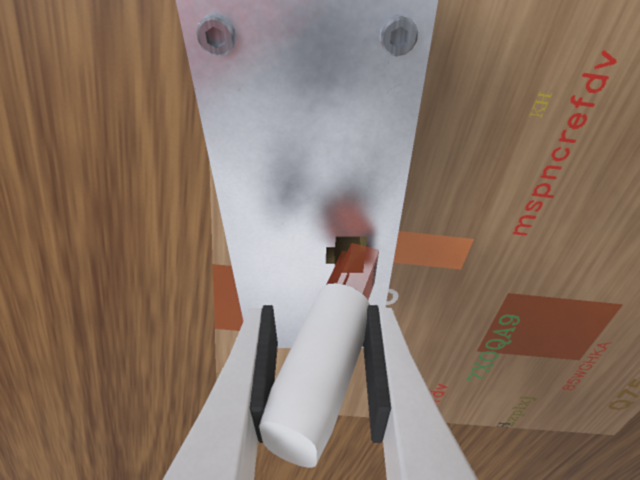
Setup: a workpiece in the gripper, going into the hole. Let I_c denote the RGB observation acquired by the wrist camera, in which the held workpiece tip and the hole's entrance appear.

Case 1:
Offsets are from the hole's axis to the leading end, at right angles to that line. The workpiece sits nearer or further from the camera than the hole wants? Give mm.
Further, 0.9 mm.
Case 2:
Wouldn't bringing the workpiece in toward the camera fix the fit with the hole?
Yes
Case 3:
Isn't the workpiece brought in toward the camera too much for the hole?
No
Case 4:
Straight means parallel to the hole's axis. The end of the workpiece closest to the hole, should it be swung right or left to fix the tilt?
It should be swung left.
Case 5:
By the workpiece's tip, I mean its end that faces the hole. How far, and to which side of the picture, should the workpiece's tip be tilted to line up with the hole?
20° to the left
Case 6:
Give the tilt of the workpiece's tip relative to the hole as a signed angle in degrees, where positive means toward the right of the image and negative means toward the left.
+20°
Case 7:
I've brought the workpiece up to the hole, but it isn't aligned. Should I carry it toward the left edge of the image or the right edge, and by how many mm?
The left edge, 3.2 mm
